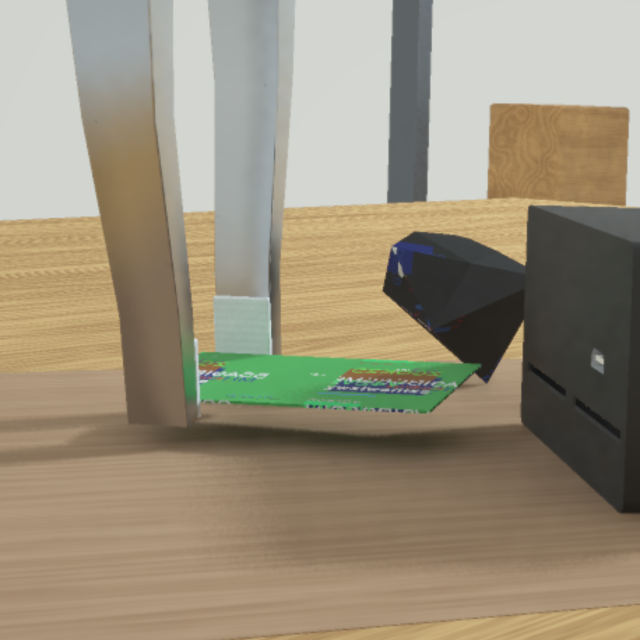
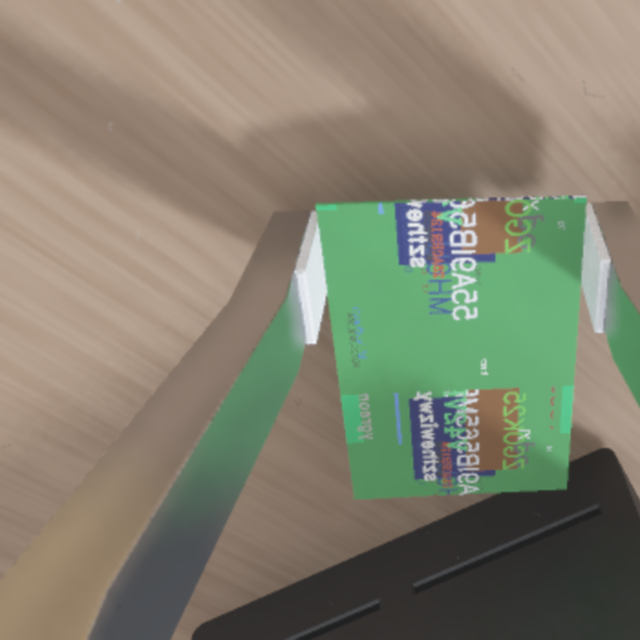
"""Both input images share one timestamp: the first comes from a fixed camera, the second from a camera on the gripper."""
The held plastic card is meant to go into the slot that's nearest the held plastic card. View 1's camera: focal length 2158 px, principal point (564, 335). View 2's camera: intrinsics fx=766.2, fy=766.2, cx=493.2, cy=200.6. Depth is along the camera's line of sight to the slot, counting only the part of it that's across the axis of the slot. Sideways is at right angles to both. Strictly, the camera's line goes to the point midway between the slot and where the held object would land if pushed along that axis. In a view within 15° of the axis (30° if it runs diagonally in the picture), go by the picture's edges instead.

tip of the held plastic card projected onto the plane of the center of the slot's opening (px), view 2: (499, 544)
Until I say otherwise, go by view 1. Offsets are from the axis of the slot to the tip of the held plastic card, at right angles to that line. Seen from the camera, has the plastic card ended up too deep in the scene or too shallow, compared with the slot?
Too shallow
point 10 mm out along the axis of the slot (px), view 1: (510, 380)
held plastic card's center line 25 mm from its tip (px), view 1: (370, 383)
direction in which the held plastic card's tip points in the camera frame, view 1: [0.98, 0.04, -0.22]
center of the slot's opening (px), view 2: (505, 549)
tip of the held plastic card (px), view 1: (456, 388)
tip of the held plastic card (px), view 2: (461, 493)
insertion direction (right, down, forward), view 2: [0.40, 0.75, 0.53]
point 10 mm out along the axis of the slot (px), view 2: (490, 530)
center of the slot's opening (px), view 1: (545, 380)
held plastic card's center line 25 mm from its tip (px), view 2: (459, 422)
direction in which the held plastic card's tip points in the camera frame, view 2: [0.00, 0.87, 0.49]
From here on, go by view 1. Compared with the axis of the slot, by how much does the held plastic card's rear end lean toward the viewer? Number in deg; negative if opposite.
-24
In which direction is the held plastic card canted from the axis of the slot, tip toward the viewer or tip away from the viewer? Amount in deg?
toward, 24°
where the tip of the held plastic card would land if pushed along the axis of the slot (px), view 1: (546, 388)
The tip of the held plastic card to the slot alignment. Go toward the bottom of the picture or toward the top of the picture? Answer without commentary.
up
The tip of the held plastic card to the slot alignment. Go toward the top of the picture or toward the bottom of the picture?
up
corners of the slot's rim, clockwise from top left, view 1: (528, 363), (564, 391), (564, 398), (528, 370)
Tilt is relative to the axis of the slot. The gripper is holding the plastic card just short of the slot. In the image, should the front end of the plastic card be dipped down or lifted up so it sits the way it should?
up
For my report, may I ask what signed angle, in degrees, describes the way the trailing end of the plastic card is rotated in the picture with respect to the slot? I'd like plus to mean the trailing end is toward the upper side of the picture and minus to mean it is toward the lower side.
+2°
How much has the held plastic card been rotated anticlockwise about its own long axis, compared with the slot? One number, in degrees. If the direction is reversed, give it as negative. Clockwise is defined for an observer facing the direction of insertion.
-6
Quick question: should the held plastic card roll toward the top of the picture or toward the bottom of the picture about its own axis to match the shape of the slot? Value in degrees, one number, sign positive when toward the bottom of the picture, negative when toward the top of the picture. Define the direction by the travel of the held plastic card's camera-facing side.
-6
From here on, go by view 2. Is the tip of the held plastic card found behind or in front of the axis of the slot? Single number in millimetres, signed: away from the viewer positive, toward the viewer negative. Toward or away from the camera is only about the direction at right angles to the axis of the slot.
2.5
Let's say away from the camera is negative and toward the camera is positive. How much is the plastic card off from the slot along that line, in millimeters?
-2.5 mm
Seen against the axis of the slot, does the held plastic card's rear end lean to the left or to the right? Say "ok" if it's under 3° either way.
right
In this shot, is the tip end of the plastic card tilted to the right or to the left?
It's tilted to the left.
